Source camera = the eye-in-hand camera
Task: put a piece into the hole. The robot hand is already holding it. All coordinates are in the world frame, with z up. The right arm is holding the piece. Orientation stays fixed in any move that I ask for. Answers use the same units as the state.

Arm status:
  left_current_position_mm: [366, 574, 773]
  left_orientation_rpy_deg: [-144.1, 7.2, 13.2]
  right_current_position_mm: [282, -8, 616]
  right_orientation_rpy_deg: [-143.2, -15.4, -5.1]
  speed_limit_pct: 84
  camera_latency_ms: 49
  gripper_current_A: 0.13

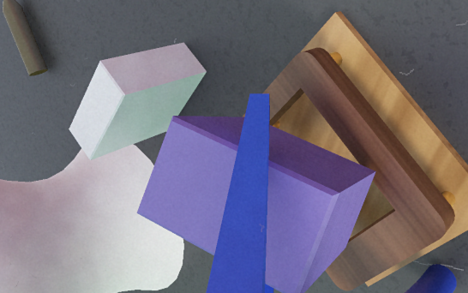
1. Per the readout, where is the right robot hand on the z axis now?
616 mm
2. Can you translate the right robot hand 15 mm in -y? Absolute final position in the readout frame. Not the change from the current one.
[282, -23, 616]
